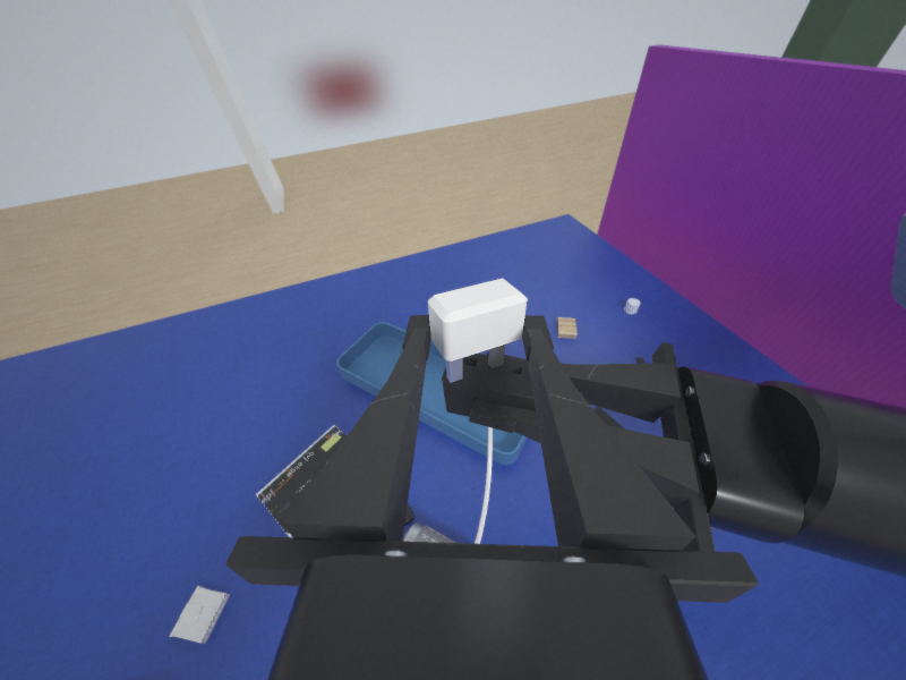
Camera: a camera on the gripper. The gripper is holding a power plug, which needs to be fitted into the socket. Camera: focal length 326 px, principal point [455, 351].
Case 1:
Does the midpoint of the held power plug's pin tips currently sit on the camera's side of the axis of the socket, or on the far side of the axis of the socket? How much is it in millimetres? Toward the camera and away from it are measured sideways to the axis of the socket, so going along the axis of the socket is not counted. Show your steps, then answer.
Leading end at [475, 371], socket at [492, 365]
Gap along the axis ≈ 1.7 mm
Pushed straight in, it lands at [475, 373]
Its miss has a component of 8.7 px towards the camera
Scale that way ≈ 1.62 px/mm
Offset = 8.7 / 1.62 = 5.4 mm
=> 5.4 mm to the camera's side
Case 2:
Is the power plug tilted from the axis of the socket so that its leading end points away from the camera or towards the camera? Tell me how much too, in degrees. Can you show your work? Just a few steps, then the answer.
If it were straight, the power plug would be seen about 38° from end-on
It's seen about 47° from end-on
Its rear end leans 47 - 38 = 9° away from the camera, so its leading end points towards the camera
=> 9 degrees towards
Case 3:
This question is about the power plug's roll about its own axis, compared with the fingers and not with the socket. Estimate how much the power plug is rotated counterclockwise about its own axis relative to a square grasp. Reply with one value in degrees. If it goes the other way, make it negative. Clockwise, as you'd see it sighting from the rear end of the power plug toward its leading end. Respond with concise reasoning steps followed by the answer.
Across its leading end, its midline runs from [448, 380] to [501, 363]
Square in the fingers, that would run from [446, 371] to [505, 372]
So it's rolled about 27° counterclockwise
=> 27
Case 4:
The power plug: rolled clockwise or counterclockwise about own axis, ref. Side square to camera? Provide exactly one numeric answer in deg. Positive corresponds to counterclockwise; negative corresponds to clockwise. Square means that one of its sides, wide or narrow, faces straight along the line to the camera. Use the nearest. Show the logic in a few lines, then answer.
Across its leading end, its midline runs from [448, 380] to [501, 363]
Square to the camera, that would run from [446, 370] to [505, 372]
So it's rolled about 29° counterclockwise
=> 29
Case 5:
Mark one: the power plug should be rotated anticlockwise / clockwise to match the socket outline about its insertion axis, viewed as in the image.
clockwise
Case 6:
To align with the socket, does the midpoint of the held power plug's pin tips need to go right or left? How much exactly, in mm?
7.8 mm right
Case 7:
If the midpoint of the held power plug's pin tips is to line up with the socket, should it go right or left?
right
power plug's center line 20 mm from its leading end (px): [476, 338]
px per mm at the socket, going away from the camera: 1.6
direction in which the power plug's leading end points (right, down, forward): [0.02, 0.77, 0.63]
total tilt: 9 degrees
